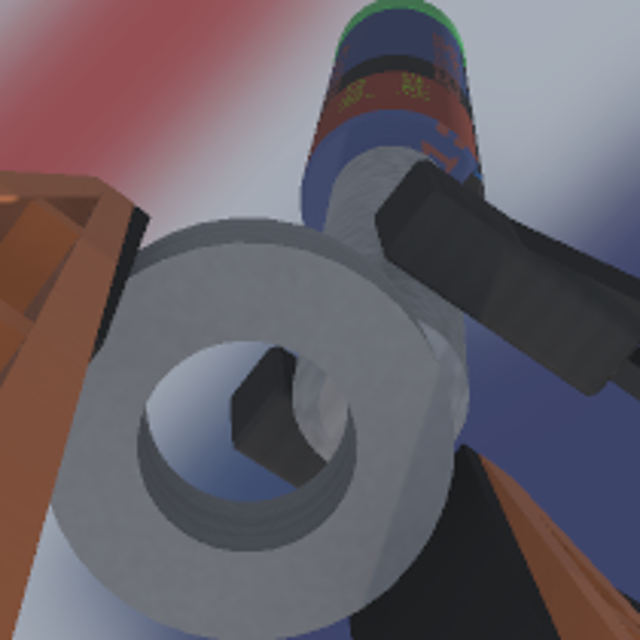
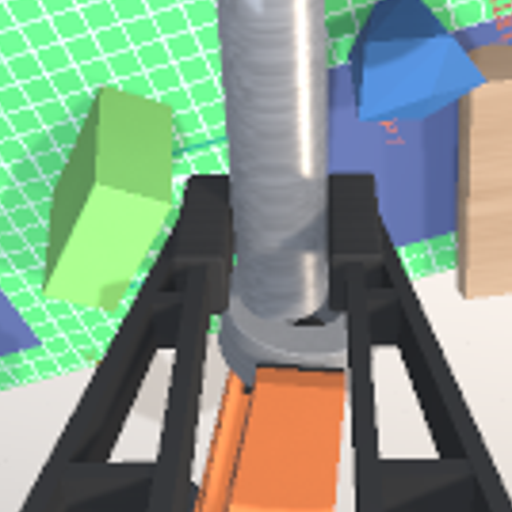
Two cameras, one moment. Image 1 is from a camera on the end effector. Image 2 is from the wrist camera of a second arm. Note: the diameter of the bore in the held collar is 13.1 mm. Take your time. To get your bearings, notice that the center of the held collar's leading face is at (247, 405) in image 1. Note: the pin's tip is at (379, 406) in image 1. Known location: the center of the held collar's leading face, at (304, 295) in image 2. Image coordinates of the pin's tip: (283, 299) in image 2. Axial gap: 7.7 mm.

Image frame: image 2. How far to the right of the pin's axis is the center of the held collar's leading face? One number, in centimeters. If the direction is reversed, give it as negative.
0.3
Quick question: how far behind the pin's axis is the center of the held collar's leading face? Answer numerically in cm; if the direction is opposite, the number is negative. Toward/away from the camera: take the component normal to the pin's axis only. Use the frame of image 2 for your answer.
0.8
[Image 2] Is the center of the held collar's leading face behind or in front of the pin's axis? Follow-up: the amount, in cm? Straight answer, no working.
0.8 cm behind
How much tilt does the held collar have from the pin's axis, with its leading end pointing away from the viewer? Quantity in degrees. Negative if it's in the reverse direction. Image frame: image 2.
0
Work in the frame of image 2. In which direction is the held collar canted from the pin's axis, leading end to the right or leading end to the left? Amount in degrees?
8° right
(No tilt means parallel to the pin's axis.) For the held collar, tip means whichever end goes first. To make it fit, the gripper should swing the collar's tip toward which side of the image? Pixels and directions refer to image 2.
Left
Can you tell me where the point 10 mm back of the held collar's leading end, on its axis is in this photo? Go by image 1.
(247, 447)
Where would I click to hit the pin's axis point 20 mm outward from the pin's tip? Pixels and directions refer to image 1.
(371, 525)
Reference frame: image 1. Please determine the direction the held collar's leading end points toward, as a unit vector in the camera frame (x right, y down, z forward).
[0.00, -0.14, 0.99]
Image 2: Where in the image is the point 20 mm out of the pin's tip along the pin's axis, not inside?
(287, 391)
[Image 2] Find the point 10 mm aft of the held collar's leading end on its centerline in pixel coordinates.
(296, 341)
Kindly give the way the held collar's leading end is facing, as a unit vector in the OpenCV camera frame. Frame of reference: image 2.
[0.12, -0.77, -0.63]
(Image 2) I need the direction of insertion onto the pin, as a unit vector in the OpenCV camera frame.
[-0.02, -0.77, -0.64]
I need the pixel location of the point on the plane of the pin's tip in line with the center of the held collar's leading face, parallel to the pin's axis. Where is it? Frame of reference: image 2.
(303, 258)
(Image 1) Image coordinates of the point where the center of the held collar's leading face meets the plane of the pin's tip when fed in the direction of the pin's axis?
(257, 366)
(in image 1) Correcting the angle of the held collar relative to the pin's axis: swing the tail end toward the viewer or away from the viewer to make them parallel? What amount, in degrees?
7° away
